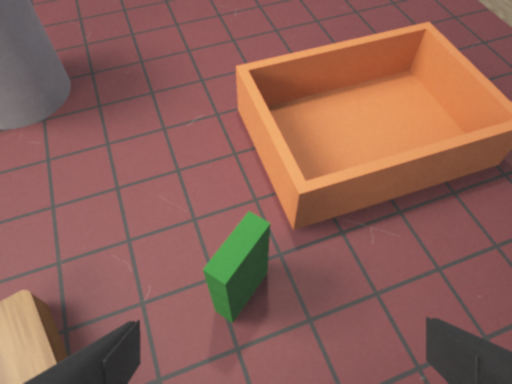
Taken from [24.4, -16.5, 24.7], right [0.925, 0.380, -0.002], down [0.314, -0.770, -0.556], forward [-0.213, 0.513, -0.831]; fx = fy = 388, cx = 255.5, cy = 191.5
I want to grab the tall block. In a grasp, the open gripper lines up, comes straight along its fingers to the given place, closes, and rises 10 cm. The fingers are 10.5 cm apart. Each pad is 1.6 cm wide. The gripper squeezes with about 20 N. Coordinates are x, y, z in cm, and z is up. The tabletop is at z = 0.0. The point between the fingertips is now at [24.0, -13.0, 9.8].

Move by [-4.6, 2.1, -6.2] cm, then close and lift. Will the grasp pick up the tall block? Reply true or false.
false

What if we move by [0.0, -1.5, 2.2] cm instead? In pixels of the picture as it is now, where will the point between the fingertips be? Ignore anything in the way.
[269, 371]

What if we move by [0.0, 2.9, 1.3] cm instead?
[311, 258]

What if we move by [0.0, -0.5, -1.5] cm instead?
[276, 361]

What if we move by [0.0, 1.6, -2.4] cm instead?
[292, 318]

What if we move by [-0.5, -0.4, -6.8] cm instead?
[264, 375]

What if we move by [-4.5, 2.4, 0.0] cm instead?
[203, 243]

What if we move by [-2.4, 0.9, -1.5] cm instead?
[235, 306]
